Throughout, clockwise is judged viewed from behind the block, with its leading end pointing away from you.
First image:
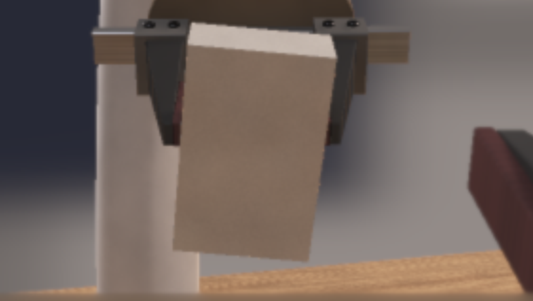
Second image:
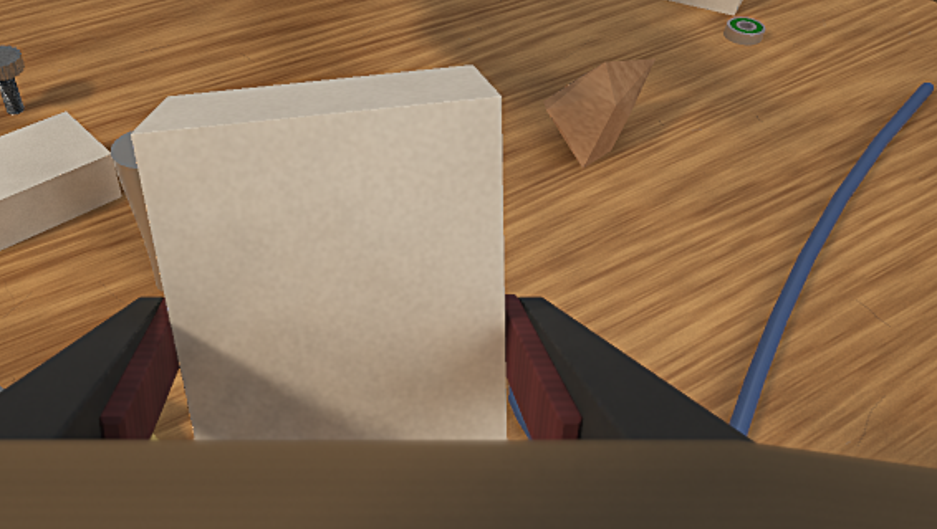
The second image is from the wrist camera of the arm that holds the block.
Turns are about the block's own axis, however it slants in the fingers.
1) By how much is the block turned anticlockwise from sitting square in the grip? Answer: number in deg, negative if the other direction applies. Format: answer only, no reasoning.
6
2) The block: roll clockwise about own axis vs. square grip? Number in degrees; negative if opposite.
-6
